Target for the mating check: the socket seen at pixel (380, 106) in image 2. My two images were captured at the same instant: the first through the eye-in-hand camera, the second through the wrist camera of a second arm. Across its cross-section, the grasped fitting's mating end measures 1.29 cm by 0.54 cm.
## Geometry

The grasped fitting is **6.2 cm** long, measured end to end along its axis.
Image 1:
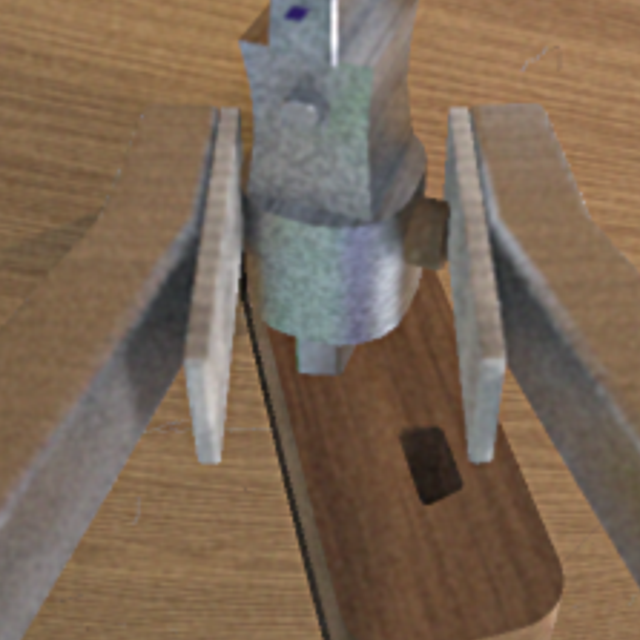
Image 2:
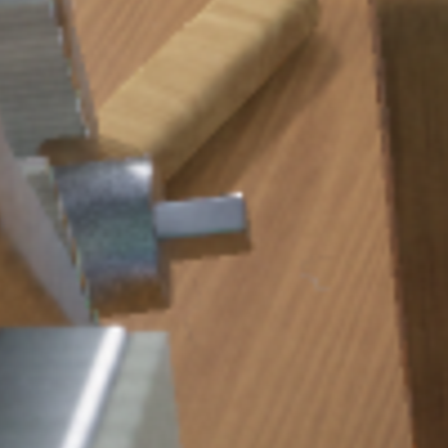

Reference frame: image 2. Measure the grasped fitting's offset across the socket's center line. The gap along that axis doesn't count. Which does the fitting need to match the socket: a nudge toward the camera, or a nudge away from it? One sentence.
It needs a nudge away from the camera.
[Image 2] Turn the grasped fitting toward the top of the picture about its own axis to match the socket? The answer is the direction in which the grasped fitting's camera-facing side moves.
Yes
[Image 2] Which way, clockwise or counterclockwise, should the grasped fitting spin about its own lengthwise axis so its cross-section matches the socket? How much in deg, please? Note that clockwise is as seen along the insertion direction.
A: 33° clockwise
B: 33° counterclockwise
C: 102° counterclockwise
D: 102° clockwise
B
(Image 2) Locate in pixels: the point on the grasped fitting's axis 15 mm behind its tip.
[129, 236]
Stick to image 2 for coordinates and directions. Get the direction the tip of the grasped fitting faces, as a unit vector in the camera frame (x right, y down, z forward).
[0.99, -0.11, 0.13]
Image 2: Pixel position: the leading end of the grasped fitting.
[247, 222]
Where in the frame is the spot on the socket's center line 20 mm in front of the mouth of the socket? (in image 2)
[227, 124]
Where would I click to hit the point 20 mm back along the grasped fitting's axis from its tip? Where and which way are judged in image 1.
[334, 223]
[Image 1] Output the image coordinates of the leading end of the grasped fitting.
[335, 342]
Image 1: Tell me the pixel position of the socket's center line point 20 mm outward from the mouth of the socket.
[436, 365]
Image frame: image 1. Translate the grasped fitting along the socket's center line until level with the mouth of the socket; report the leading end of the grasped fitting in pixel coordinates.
[338, 433]
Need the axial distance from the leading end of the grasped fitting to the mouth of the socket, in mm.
18.8 mm
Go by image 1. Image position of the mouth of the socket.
[430, 461]
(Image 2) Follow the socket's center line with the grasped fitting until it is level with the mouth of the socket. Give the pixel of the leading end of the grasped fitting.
[392, 203]
